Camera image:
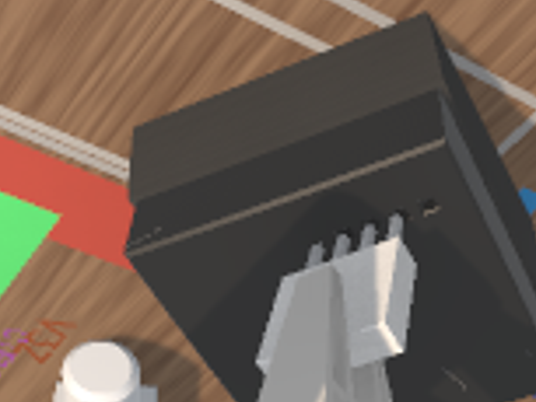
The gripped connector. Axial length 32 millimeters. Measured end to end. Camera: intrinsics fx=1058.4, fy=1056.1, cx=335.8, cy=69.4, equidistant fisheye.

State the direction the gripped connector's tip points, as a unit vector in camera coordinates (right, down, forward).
[0.15, -0.44, 0.89]
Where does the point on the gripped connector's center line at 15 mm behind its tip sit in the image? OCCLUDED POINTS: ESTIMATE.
[344, 287]
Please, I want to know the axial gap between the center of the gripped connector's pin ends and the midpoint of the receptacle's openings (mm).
1.0 mm
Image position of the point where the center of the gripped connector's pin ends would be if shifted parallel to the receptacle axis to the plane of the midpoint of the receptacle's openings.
[357, 230]
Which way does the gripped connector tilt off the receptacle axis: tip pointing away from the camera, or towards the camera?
away
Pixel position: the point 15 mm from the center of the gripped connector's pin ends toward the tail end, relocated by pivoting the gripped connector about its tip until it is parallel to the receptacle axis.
[357, 293]
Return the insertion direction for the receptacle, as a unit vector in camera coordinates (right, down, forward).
[0.01, -0.50, 0.86]
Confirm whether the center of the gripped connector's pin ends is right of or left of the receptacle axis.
left
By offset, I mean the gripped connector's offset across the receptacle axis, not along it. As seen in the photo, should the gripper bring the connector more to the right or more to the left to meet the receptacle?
It should bring it more to the right.
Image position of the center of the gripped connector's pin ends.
[357, 233]
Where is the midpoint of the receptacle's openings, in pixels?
[386, 220]
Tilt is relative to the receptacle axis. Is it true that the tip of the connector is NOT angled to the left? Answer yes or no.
yes
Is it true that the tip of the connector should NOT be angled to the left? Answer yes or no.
no
